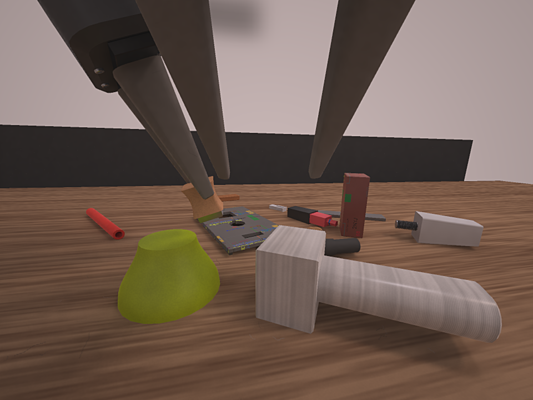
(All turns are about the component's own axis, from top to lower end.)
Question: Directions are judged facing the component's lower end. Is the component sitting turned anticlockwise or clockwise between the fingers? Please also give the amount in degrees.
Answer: anticlockwise, 21.9°
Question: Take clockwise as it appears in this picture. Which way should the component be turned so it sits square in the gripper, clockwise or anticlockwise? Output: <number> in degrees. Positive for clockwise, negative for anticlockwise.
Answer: -21.9
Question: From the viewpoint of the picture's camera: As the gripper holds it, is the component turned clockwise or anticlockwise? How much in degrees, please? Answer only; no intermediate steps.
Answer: clockwise, 21.9°
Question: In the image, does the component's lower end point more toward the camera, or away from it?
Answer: away
